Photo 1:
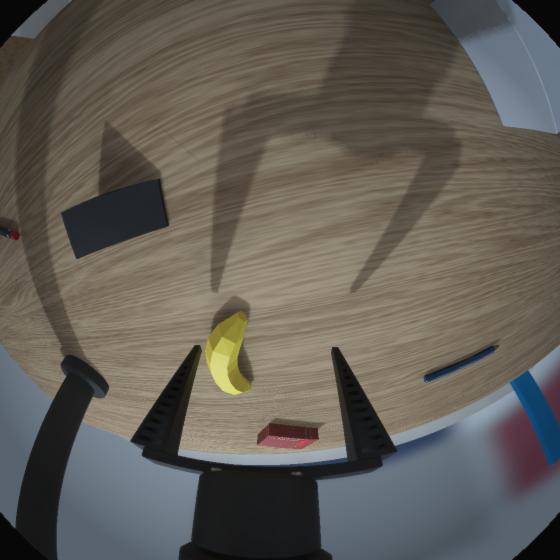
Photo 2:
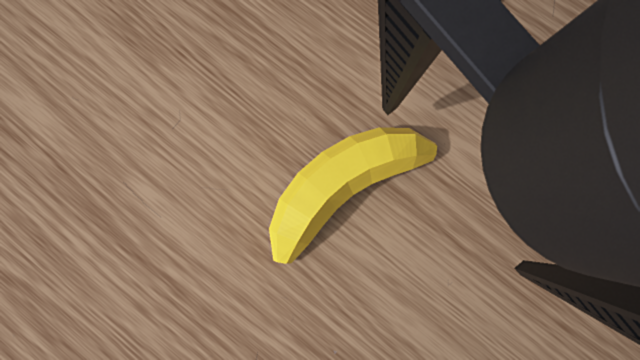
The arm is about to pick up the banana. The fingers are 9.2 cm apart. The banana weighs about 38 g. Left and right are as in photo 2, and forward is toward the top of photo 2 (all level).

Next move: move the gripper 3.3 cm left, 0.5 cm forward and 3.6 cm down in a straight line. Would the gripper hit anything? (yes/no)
yes
